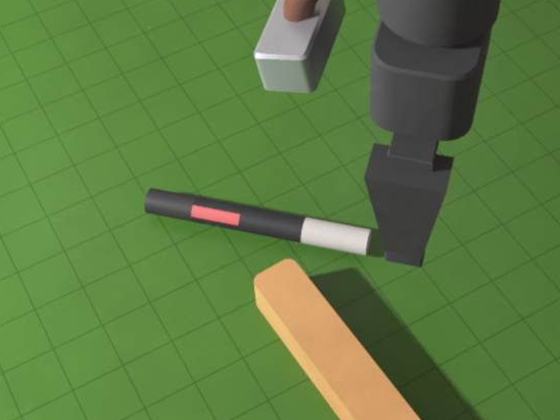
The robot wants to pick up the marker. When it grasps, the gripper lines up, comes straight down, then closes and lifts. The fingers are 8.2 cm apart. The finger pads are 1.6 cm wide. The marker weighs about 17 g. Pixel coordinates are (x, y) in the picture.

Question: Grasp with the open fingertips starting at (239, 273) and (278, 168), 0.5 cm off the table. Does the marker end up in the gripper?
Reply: Yes.
